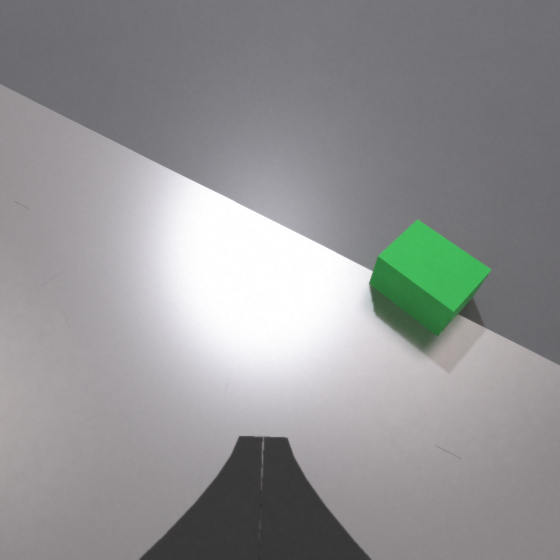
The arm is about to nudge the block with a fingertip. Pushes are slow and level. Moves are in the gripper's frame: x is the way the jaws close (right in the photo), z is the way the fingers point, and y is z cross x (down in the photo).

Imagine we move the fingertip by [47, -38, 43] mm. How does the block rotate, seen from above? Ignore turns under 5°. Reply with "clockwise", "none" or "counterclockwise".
clockwise

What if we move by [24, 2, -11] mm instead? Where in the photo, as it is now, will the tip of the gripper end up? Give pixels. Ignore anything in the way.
[363, 480]

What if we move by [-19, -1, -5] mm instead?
[184, 451]
